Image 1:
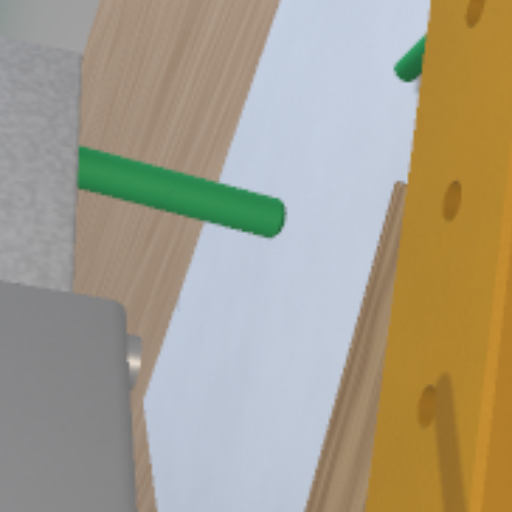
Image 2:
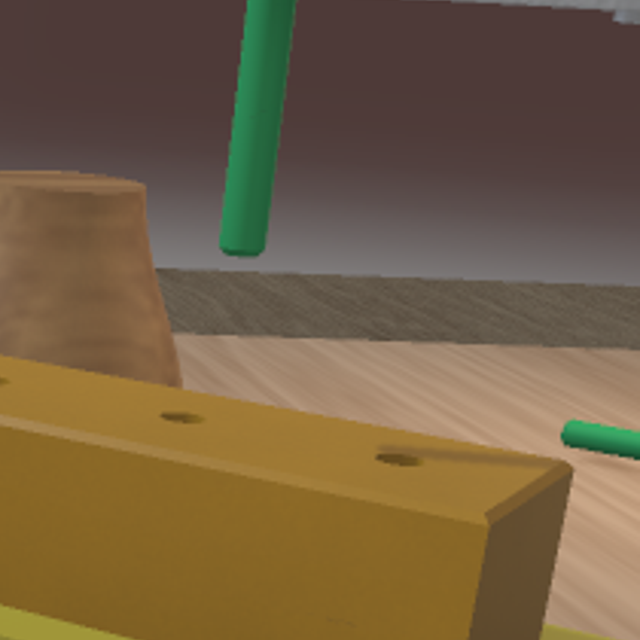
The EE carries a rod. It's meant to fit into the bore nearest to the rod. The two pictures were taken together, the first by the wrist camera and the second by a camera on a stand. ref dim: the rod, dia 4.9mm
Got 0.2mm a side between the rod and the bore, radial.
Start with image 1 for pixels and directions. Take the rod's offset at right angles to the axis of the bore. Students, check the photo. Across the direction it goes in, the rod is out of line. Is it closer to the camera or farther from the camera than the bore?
Farther

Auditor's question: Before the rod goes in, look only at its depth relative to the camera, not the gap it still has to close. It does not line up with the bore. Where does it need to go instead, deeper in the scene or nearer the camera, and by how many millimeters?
Nearer the camera, 3 mm

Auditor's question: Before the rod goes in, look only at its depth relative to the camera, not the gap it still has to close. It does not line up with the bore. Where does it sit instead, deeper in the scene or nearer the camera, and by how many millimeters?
Deeper in the scene, 3 mm

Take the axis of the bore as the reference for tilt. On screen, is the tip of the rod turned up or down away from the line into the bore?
down

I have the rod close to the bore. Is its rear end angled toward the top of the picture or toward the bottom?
Top

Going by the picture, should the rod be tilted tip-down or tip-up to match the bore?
tip-up

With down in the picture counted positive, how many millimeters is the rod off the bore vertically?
7 mm

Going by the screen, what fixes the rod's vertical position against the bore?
Bring it higher
